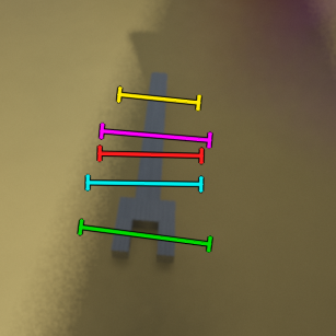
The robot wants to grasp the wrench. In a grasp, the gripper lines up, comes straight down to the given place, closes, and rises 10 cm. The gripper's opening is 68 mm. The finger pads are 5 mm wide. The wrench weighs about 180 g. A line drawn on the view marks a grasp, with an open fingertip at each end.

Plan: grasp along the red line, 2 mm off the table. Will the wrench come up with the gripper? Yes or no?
Yes
